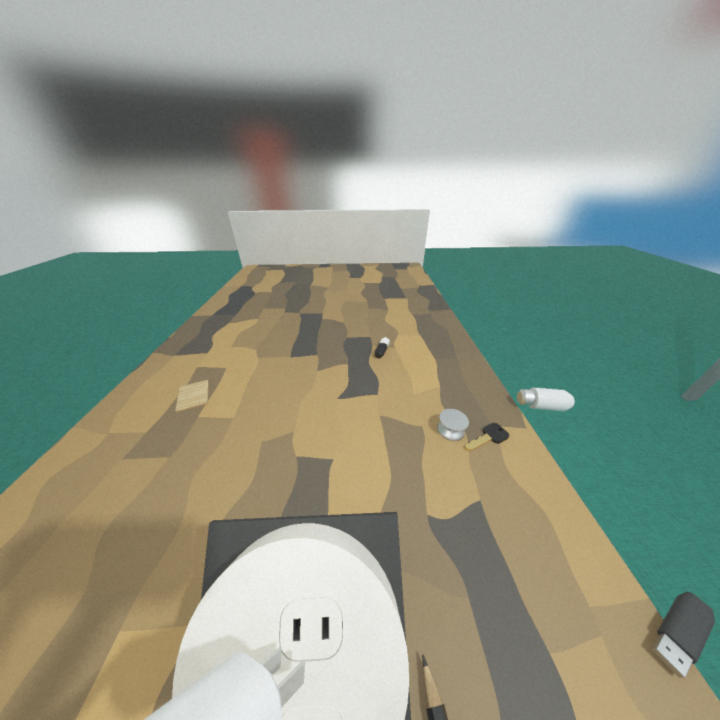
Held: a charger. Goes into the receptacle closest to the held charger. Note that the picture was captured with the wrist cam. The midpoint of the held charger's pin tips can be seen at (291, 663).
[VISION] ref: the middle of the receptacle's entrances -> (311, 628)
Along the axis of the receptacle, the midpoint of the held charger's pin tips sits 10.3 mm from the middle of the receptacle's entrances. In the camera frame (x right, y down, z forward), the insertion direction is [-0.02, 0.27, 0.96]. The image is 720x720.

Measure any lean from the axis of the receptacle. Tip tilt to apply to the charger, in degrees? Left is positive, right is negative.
+31.2°
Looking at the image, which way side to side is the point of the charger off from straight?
Right
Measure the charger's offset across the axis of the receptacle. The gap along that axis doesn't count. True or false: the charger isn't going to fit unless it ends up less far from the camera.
True
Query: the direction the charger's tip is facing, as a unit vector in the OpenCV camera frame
[0.51, 0.26, 0.82]
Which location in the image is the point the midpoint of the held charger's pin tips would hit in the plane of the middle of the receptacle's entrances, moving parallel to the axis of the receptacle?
(297, 643)
